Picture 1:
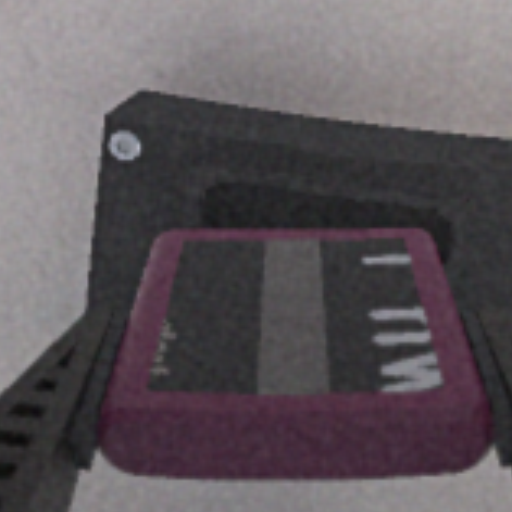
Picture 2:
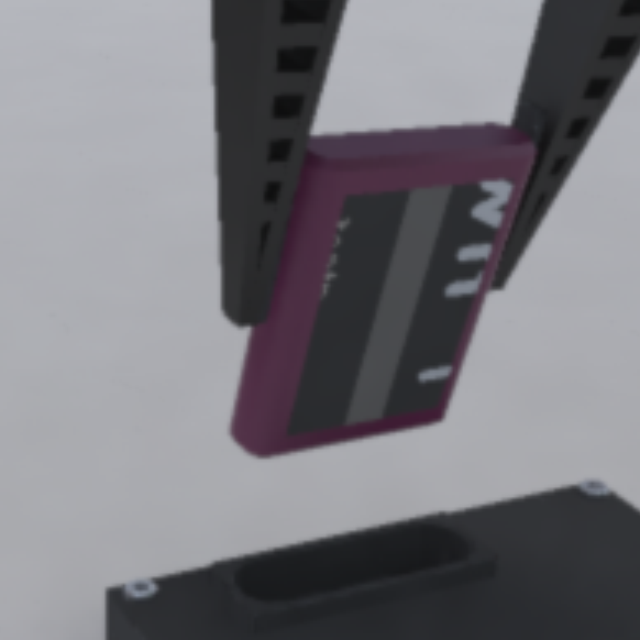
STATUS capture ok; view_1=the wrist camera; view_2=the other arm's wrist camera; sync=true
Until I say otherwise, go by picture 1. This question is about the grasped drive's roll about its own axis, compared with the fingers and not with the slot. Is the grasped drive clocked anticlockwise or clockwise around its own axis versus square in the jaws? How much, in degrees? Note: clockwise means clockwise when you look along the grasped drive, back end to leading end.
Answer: 0°
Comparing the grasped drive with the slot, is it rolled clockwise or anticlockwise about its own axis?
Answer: Anticlockwise
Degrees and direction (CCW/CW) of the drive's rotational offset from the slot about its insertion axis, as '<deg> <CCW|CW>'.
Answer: 8 CCW
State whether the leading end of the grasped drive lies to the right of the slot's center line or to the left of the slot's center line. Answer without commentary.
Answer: Left
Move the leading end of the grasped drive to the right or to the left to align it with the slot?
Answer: Right
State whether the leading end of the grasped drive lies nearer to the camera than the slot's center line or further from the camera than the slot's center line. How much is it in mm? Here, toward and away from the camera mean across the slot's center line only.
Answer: 5 mm nearer
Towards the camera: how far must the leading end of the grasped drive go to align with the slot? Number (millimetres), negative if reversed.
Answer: -5
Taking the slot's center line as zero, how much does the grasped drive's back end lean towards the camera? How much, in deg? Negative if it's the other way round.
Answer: -7
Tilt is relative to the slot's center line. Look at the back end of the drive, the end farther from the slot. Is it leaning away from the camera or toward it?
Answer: Away
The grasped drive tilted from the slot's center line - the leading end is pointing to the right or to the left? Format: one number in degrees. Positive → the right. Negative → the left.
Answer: -6
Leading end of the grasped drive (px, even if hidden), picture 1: [294, 257]
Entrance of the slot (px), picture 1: [323, 234]
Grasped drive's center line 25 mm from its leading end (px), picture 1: [294, 336]
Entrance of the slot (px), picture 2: [354, 559]
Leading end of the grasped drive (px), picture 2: [338, 429]
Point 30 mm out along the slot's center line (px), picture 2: [373, 419]
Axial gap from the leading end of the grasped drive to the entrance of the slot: 27 mm
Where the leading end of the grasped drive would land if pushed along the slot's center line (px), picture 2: [324, 552]
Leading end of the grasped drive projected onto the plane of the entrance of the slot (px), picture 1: [304, 210]
